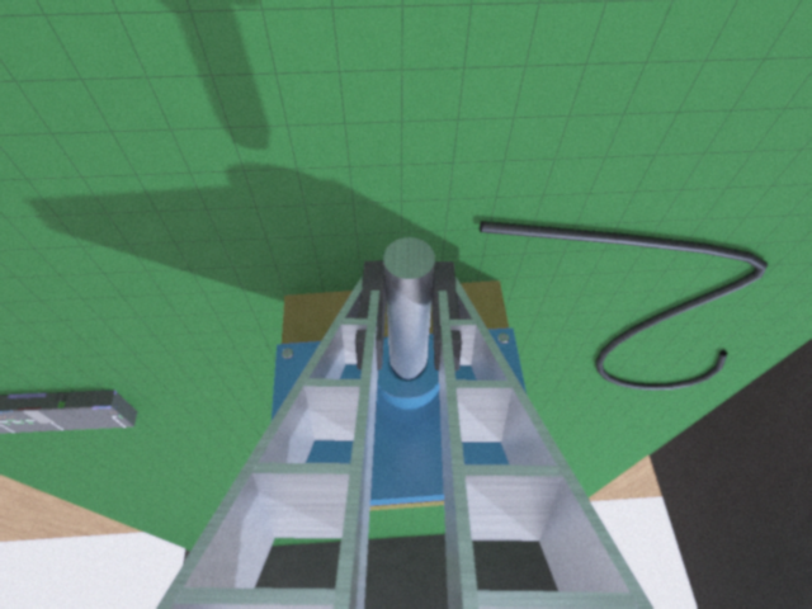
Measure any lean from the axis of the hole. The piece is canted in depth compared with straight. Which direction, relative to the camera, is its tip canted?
Away from the camera

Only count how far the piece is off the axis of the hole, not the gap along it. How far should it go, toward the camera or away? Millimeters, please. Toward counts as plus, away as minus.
-7 mm

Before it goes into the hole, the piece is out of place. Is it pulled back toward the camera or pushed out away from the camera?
Pulled back

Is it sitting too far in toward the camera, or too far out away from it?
Too far in toward the camera
